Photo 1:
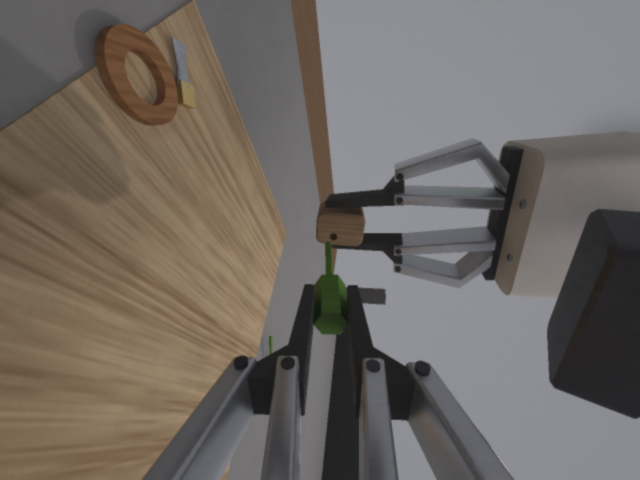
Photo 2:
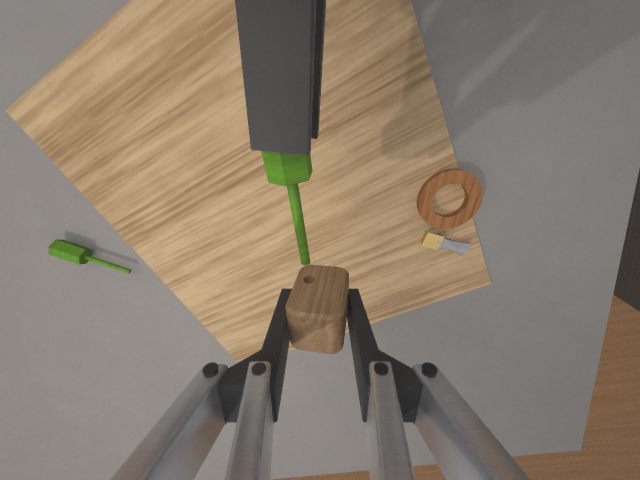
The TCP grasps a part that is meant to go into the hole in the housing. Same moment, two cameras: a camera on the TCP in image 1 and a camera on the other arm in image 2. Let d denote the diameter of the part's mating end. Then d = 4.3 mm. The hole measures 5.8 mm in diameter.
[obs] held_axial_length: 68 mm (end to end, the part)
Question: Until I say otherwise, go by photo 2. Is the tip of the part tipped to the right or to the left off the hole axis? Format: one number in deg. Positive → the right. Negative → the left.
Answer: 4
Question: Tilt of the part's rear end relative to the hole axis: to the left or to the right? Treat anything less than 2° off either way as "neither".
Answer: Left
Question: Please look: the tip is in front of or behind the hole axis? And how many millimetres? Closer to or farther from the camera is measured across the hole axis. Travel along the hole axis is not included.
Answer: Behind, 3.6 mm
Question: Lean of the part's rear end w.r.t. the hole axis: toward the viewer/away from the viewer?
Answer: Toward
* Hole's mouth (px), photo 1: x=333, y=236
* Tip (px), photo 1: x=328, y=244
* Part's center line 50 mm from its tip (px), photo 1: x=330, y=296
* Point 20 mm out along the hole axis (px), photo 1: x=332, y=251
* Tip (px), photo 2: x=305, y=262
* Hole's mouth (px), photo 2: x=309, y=279
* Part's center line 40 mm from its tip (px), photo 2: x=291, y=179
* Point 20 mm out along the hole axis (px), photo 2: x=307, y=243
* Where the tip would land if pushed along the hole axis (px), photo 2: x=306, y=274
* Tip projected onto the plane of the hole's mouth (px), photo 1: x=328, y=239
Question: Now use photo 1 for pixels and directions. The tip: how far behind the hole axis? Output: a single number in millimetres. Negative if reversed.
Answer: 2.1
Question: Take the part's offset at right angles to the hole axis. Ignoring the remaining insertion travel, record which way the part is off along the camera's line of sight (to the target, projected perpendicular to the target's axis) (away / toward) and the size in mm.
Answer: Away, 2.1 mm
